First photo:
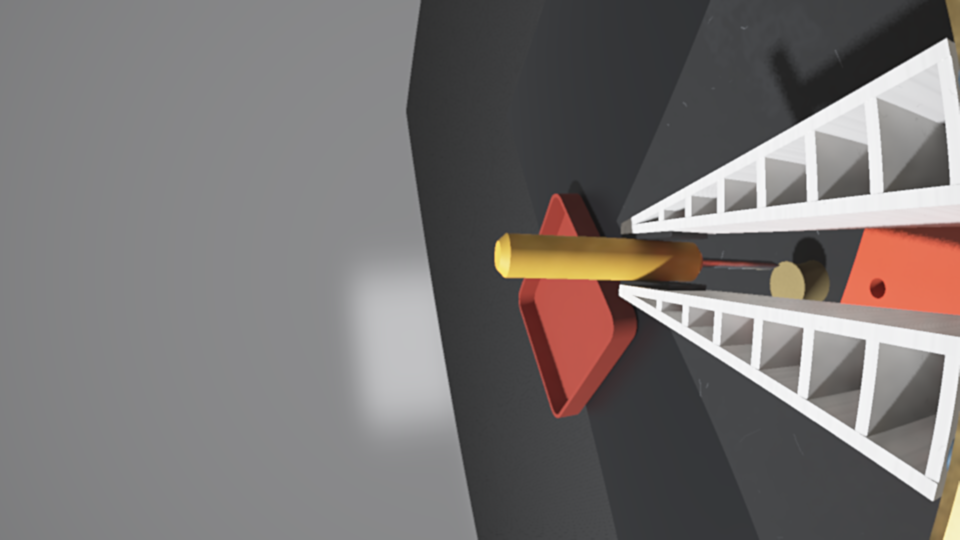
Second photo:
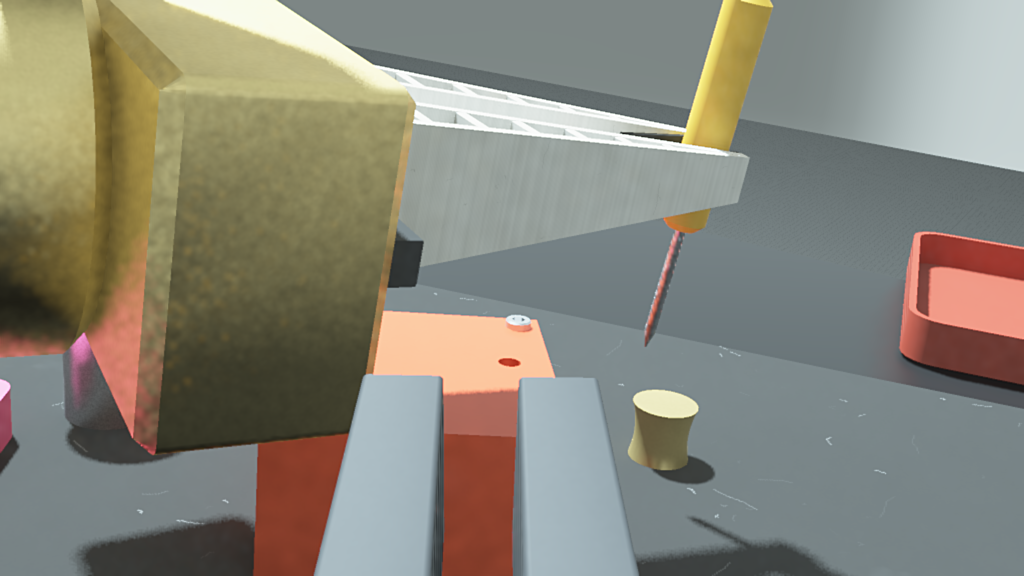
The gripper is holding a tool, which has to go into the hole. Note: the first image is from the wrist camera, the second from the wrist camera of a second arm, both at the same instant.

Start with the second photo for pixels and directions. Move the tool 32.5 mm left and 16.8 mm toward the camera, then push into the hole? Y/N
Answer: No. Tilt the tool's rear end 8° left, pivoting on its tip. Then make that move, and slide it straight in.
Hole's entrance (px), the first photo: [877, 288]
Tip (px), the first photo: [779, 265]
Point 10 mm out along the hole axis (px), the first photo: [857, 292]
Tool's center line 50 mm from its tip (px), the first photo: [640, 259]
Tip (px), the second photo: [645, 346]
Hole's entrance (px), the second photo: [509, 362]
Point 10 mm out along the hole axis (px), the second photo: [513, 323]
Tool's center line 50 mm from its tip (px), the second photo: [702, 157]
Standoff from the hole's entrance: 2.0 mm
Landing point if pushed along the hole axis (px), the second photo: [644, 354]
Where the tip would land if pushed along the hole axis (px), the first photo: [783, 265]

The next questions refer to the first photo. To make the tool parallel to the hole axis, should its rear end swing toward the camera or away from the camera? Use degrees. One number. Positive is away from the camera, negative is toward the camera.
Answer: -5

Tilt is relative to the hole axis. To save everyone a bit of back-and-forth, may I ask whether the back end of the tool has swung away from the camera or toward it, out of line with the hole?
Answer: Away
